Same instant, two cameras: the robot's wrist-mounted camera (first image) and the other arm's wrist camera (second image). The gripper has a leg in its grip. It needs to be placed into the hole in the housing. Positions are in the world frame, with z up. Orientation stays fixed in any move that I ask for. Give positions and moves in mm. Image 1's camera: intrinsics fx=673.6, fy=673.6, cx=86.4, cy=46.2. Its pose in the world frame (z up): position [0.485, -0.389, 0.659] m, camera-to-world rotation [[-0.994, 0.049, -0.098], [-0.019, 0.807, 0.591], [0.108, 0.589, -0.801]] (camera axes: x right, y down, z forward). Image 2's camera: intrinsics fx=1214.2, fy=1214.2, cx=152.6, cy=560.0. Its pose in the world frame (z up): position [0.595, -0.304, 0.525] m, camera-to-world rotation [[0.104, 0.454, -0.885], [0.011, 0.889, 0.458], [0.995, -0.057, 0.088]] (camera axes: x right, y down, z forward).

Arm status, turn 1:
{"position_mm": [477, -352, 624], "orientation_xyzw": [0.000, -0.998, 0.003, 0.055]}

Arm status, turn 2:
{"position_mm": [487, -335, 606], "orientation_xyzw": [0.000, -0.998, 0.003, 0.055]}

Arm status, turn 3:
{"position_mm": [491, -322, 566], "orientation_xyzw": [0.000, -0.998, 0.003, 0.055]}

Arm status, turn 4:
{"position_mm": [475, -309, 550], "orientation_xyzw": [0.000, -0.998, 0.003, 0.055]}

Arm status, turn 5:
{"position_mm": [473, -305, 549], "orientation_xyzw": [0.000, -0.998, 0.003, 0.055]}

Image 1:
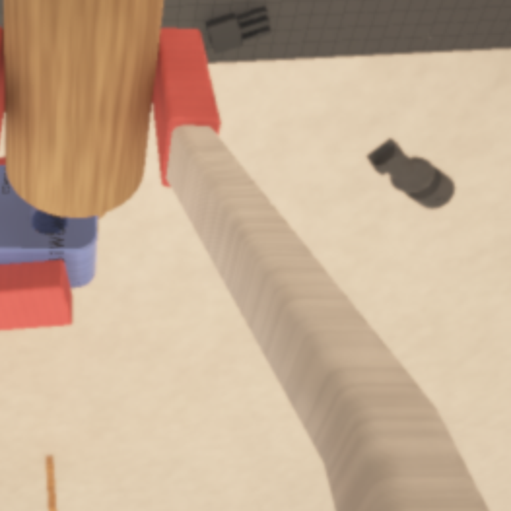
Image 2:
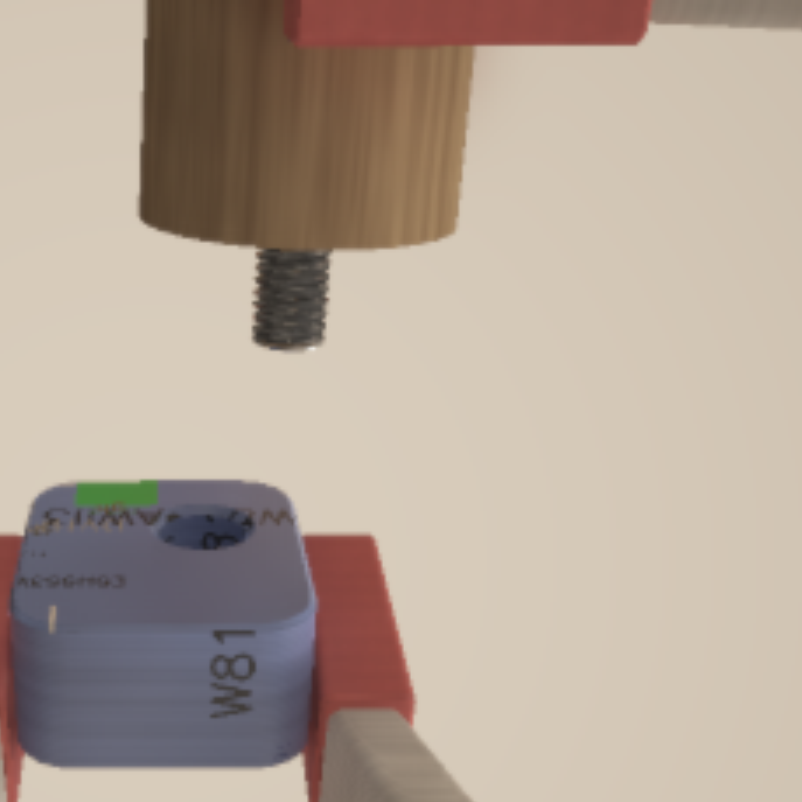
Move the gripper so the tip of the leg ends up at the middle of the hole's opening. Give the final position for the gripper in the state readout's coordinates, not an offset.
[478, -287, 539]
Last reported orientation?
[0.000, -0.998, 0.003, 0.055]
